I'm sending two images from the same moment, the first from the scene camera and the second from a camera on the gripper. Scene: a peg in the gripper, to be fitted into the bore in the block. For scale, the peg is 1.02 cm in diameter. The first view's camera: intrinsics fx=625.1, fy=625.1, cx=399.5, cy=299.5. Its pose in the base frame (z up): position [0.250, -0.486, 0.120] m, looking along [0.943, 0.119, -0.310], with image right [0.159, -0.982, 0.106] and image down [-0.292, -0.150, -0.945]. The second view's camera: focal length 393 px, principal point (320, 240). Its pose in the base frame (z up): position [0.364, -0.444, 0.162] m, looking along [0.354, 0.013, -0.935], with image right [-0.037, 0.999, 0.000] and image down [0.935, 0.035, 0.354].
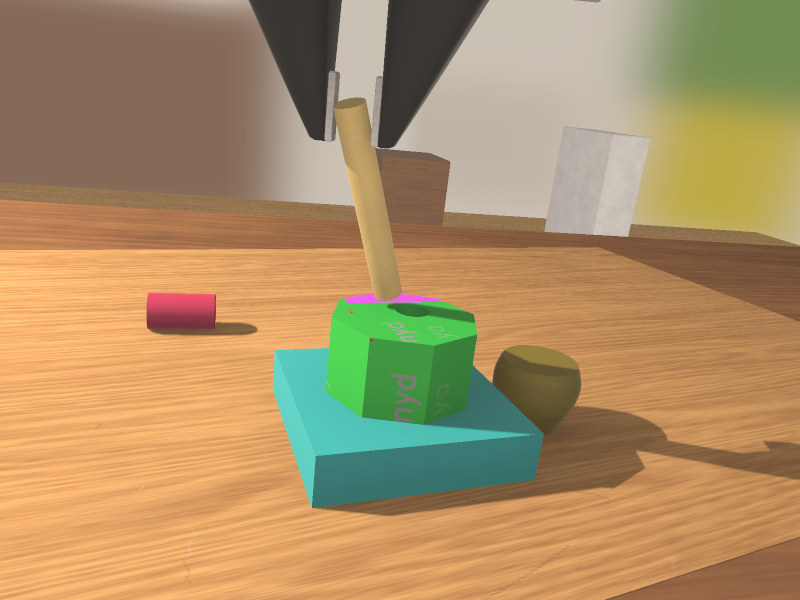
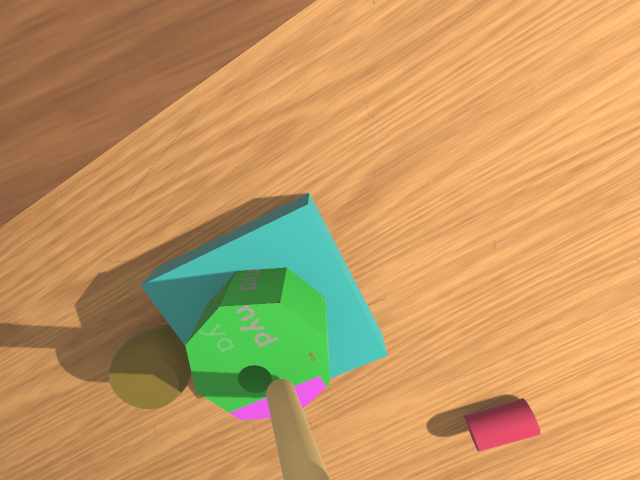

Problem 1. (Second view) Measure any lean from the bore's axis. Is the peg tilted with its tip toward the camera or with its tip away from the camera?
It's tilted 20° with its tip away from the camera.
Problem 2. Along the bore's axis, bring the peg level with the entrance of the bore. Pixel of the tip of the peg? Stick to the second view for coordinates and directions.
(281, 383)
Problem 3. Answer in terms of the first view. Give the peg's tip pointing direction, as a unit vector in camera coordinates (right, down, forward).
[0.16, 0.82, 0.55]
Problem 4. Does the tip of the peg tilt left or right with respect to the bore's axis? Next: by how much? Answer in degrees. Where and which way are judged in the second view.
Left, 9°
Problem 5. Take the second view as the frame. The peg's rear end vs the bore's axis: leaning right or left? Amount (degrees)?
Right, 9°
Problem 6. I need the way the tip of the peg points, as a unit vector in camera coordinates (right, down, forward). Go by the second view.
[-0.22, -0.05, 0.97]
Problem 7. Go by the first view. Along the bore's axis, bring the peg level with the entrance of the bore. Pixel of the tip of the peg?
(386, 305)
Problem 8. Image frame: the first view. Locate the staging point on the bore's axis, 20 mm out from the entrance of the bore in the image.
(418, 257)
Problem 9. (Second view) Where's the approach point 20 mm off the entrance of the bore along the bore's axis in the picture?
(245, 422)
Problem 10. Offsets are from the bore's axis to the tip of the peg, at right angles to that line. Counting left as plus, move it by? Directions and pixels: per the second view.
9.9 mm
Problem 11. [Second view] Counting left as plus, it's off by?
-9.9 mm
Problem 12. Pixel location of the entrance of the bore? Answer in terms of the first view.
(412, 310)
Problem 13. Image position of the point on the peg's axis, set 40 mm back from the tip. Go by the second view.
(300, 459)
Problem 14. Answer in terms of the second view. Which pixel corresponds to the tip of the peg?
(280, 393)
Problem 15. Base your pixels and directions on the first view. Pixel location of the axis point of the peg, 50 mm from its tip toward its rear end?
(361, 163)
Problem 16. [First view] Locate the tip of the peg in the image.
(388, 292)
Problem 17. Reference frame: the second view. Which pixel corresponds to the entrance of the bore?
(255, 379)
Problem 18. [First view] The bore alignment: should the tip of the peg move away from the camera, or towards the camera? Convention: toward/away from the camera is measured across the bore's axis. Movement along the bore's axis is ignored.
Towards
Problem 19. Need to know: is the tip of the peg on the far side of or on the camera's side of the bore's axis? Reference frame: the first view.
Far side
